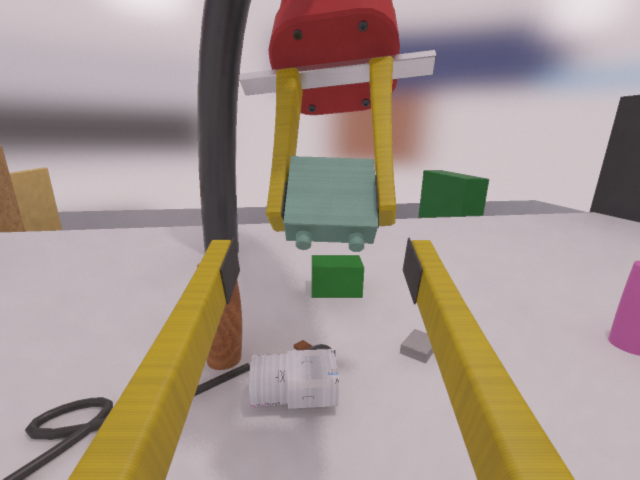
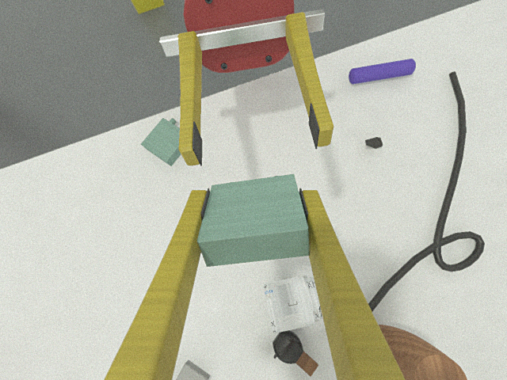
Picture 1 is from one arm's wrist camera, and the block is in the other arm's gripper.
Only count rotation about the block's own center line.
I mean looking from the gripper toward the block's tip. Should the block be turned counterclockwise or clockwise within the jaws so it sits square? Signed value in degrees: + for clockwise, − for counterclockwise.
9
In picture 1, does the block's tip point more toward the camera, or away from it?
Toward
